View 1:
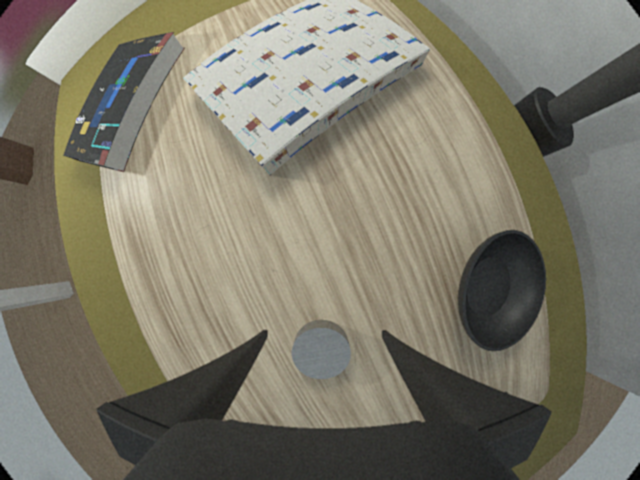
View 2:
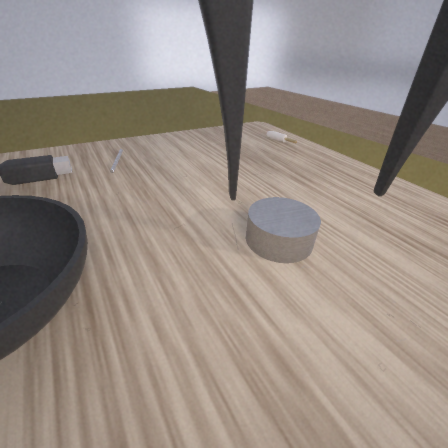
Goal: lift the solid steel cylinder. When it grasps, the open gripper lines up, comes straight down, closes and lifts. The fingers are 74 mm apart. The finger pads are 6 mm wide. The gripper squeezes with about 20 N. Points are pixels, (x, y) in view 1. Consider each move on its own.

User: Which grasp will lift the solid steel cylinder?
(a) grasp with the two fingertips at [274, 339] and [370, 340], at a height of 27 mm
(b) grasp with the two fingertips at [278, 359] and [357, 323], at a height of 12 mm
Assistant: (b)

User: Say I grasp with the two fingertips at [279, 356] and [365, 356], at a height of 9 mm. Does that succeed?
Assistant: Yes

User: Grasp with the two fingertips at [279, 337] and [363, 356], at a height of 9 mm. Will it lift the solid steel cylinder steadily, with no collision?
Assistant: Yes
